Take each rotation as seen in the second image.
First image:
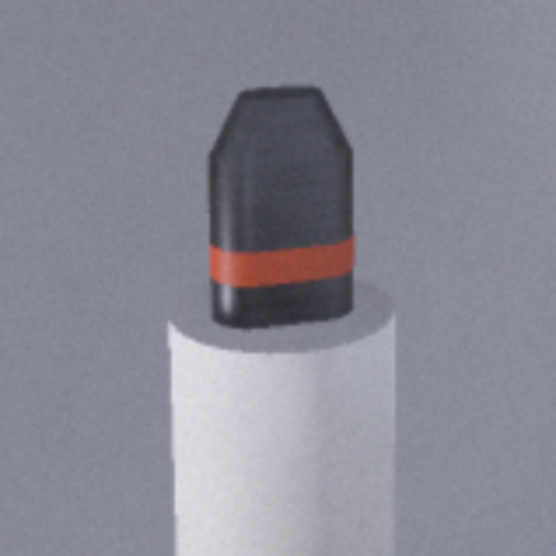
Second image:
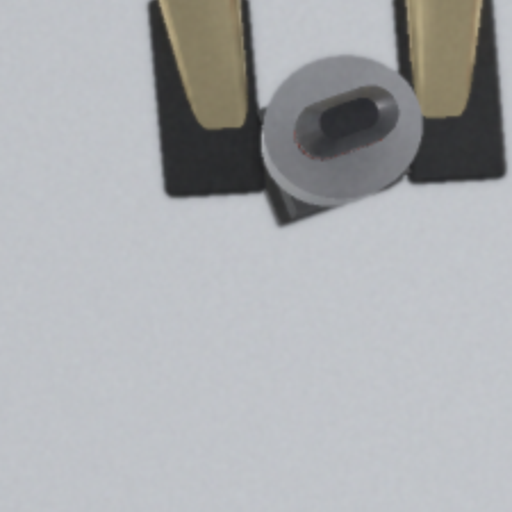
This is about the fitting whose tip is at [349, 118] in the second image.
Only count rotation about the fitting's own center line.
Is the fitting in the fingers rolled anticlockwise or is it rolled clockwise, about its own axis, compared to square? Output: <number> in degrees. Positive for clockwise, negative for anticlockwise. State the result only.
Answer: -17
